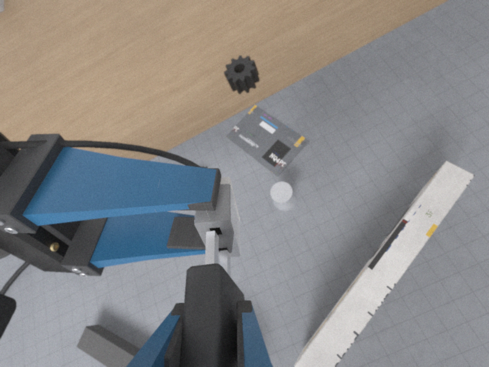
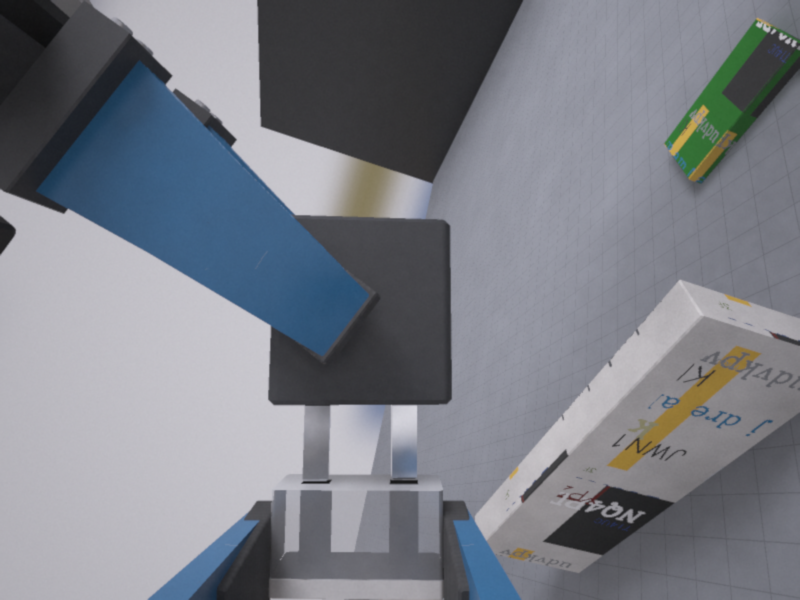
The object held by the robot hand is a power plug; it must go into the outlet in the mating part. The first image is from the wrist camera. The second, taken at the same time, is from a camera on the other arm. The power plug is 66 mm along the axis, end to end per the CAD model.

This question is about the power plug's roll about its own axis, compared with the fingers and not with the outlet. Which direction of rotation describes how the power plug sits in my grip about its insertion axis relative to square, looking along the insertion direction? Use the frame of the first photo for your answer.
Counterclockwise
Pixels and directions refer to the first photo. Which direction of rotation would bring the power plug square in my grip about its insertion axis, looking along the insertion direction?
Clockwise
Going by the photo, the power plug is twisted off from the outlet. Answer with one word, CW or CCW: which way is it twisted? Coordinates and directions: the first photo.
CCW
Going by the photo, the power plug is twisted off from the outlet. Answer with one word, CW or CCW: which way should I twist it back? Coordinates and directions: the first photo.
CW
